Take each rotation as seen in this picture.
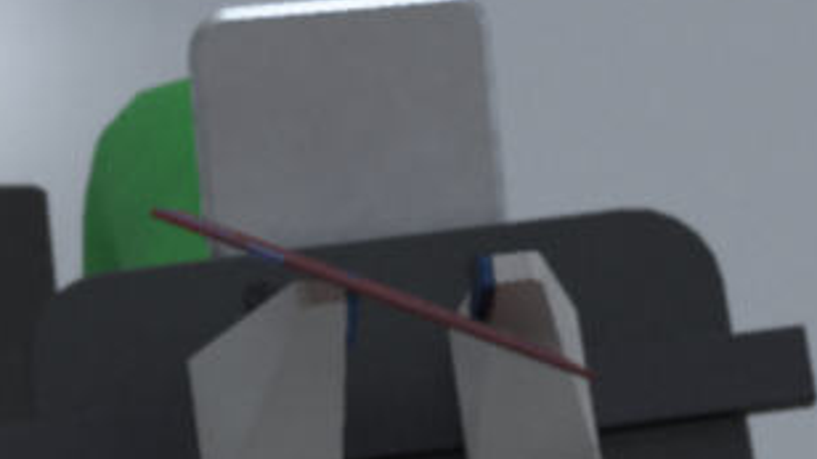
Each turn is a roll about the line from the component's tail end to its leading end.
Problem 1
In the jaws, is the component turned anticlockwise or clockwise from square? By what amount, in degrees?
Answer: 28° clockwise
